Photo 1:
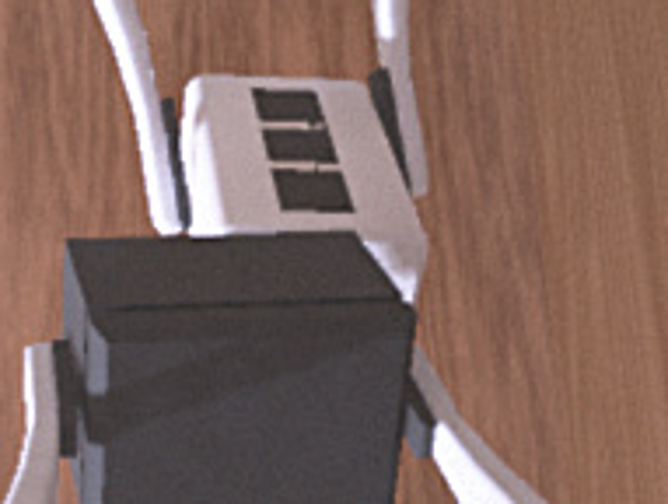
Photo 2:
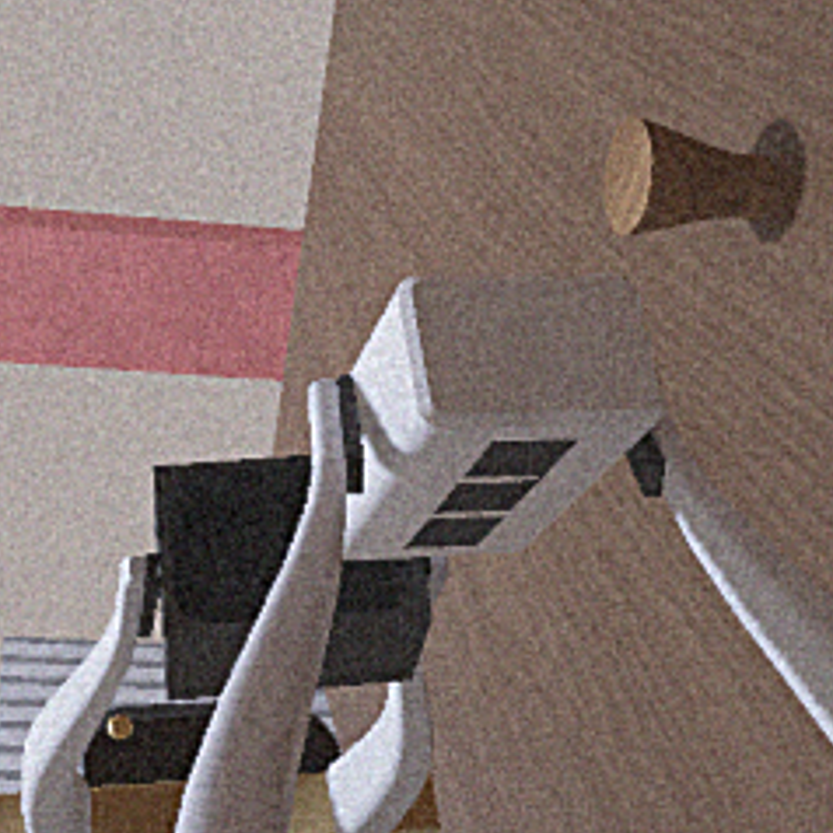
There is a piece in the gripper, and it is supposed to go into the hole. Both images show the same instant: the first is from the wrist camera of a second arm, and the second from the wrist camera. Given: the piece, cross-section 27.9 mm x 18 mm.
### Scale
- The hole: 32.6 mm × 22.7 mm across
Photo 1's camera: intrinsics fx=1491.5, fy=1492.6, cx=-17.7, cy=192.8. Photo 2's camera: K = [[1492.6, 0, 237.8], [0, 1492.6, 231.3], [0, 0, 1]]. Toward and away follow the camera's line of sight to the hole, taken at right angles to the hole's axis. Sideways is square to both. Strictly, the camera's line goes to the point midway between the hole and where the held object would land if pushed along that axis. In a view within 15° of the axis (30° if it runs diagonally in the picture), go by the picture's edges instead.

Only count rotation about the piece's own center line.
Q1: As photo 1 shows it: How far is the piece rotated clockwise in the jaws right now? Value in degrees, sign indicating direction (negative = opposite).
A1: 6
